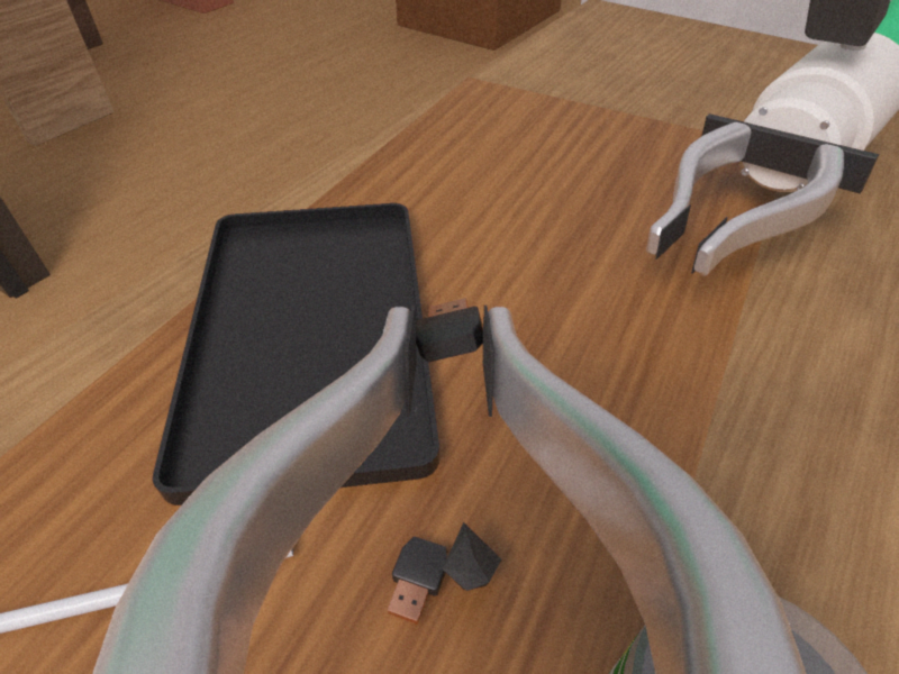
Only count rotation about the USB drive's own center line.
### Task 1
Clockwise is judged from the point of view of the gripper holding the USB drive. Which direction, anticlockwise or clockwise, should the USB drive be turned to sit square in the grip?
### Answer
clockwise
